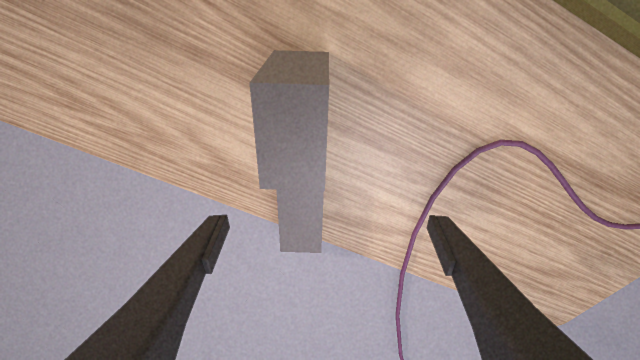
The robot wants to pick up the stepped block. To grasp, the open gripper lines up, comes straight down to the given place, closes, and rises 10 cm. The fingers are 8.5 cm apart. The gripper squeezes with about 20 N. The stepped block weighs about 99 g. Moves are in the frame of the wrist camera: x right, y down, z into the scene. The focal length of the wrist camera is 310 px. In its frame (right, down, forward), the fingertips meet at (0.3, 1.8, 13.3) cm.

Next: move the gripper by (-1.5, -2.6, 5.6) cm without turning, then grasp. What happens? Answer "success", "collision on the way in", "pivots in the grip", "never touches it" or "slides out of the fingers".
success
